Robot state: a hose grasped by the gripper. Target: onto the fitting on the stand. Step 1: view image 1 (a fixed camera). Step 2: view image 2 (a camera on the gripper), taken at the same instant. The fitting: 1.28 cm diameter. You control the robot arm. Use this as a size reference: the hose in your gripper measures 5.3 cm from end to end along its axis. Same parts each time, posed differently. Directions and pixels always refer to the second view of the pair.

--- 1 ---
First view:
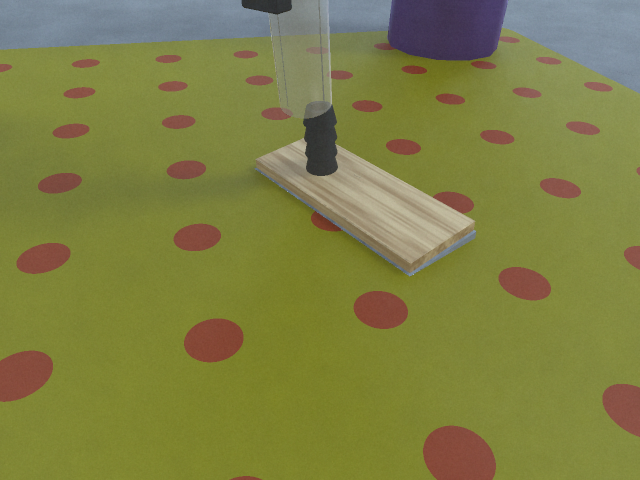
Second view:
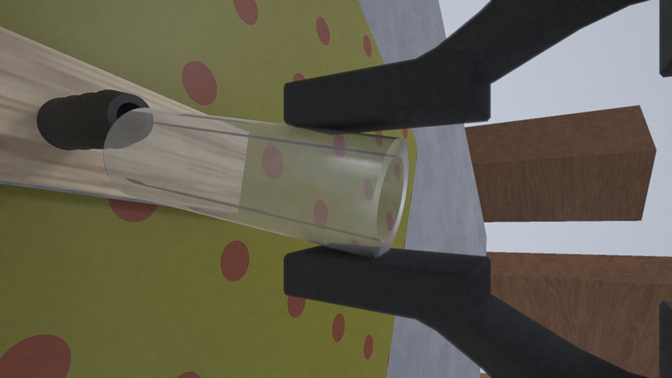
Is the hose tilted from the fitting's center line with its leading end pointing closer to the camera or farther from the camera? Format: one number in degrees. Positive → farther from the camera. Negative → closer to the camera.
-4

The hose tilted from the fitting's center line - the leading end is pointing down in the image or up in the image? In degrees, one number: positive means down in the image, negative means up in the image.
-9

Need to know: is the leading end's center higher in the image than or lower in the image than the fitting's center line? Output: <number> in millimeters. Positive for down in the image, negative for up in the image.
7.5

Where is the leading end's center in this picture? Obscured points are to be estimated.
(146,153)

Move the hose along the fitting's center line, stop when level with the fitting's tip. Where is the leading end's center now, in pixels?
(133,153)

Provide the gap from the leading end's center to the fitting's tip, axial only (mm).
4.4 mm

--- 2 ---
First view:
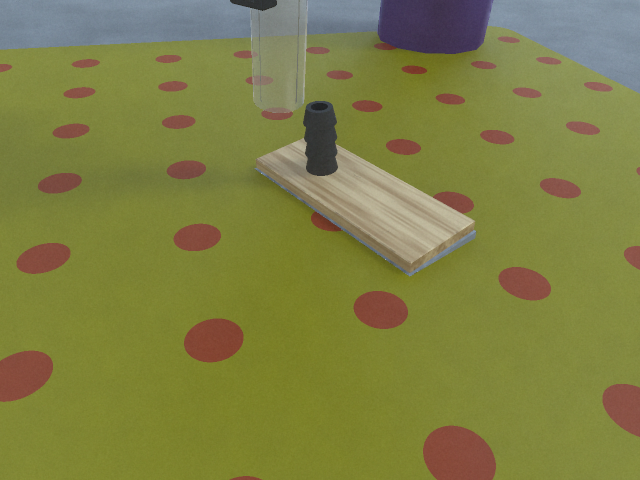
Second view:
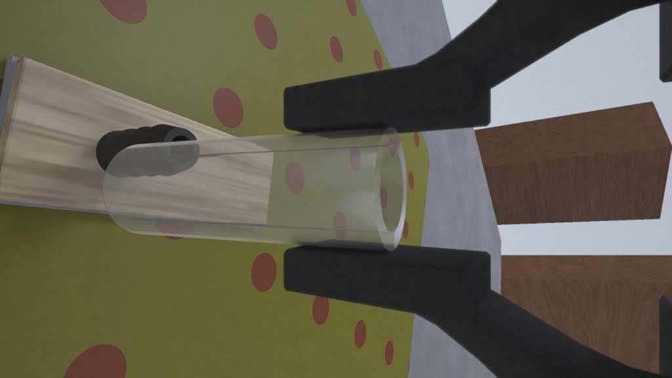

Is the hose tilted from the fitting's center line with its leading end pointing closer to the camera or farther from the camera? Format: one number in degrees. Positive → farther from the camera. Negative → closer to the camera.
-7

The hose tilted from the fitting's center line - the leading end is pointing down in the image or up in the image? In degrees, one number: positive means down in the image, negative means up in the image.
-1

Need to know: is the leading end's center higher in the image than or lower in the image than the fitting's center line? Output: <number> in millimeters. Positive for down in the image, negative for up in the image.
8.5

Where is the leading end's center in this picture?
(144,189)

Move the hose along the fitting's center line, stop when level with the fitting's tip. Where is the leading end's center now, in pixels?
(136,189)

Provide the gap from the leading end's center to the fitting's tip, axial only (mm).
3.1 mm

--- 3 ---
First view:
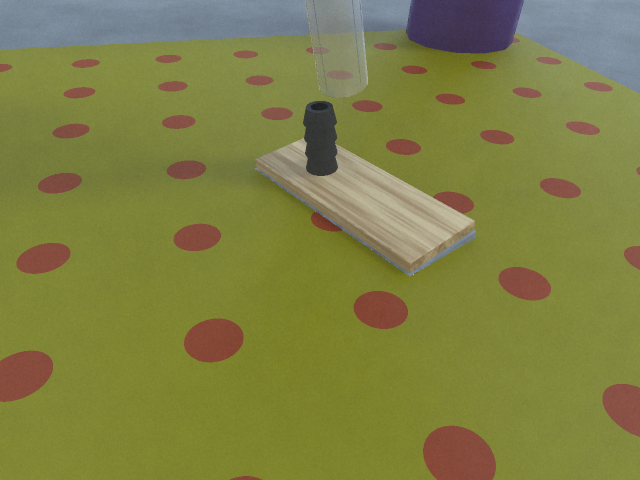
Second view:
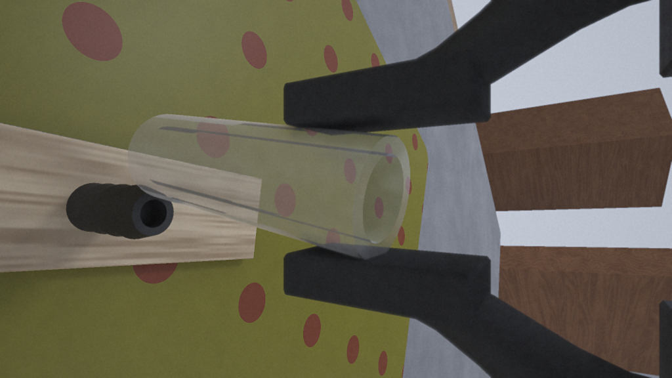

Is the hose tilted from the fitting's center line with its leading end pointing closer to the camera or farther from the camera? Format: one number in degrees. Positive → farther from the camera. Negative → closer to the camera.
1

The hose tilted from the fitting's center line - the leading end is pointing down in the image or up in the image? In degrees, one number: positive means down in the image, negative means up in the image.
-8

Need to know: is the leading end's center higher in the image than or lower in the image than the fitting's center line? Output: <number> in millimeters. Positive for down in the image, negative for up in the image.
-12.8

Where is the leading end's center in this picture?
(169,156)

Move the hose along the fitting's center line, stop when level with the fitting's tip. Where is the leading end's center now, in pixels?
(157,156)

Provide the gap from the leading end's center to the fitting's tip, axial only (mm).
4.1 mm

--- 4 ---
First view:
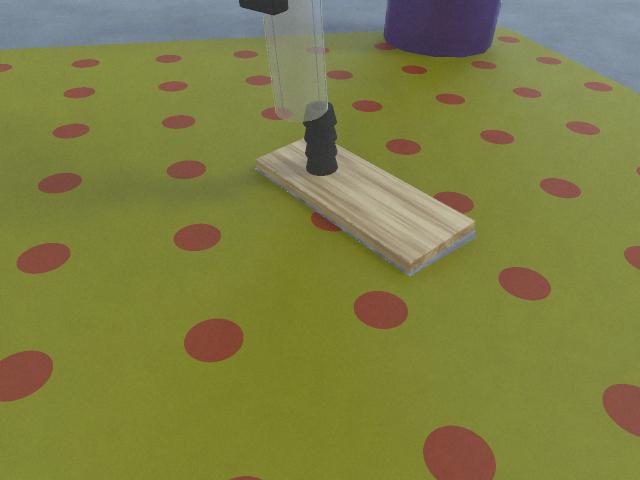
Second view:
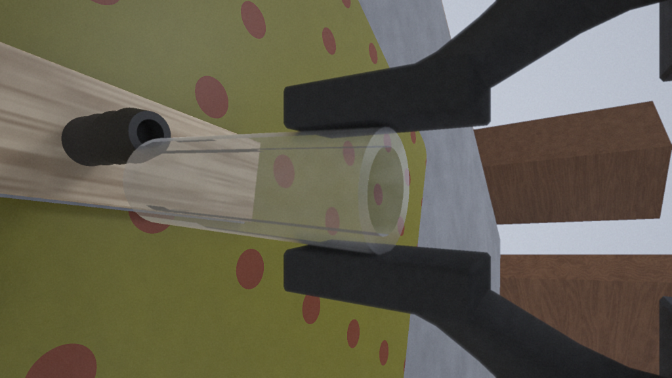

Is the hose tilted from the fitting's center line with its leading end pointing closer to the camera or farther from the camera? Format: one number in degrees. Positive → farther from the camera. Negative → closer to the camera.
0

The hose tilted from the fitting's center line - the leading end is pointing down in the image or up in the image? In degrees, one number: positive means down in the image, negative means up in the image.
-2

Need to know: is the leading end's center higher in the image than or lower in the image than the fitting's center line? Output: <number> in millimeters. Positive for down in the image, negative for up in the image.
10.5

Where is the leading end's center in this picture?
(164,180)

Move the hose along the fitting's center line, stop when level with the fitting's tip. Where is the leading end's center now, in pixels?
(155,181)

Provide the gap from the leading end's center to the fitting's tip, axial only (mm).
3.3 mm

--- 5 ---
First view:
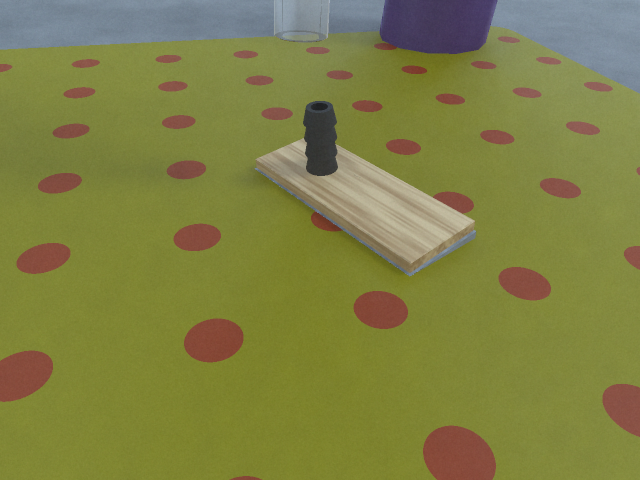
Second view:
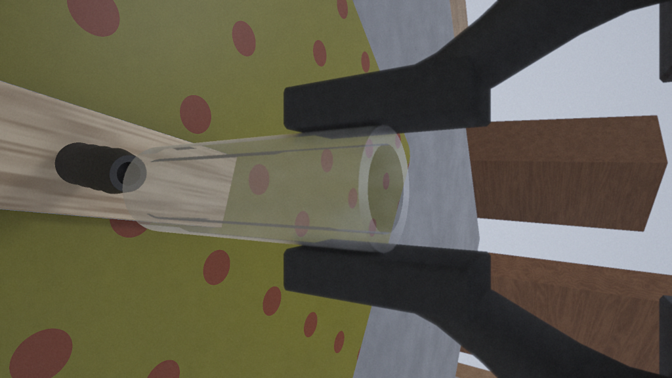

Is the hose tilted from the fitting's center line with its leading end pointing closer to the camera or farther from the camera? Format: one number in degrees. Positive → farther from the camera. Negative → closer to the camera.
2

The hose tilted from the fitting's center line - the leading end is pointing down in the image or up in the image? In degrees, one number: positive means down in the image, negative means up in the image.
8

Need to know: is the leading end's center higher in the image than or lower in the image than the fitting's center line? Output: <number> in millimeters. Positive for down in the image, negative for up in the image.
1.8

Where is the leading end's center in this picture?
(164,188)

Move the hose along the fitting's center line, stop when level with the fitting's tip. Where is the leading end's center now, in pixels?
(103,175)

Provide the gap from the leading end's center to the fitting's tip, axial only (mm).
24.6 mm

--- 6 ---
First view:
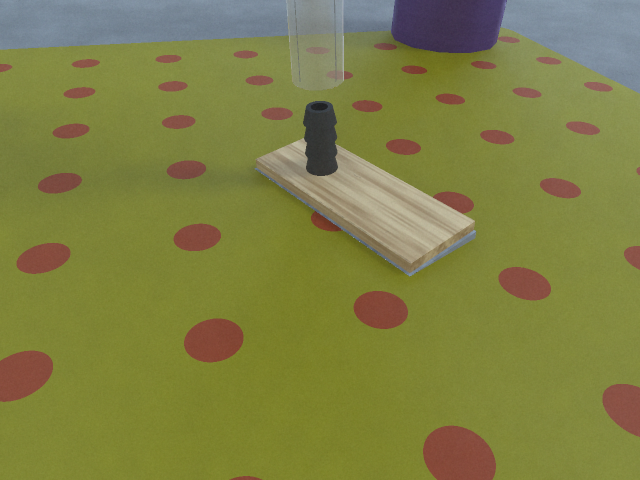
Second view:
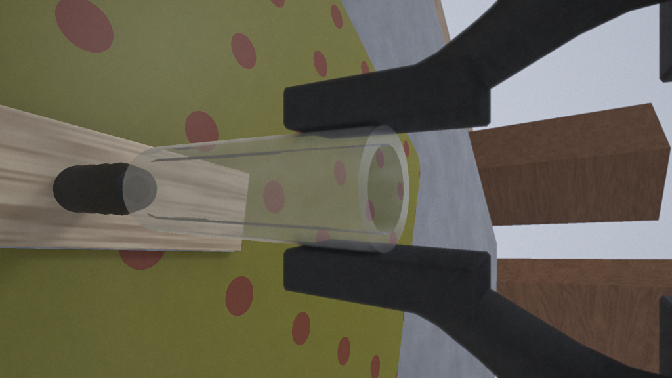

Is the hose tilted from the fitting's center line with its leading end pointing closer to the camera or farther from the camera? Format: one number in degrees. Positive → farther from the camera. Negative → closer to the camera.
0

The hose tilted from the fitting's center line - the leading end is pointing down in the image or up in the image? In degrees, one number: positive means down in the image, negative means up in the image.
0

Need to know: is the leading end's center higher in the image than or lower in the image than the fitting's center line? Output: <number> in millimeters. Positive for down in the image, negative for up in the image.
0.0

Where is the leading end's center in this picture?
(164,188)

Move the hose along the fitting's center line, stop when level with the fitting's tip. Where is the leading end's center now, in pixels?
(137,188)

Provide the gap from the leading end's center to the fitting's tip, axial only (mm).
10.3 mm
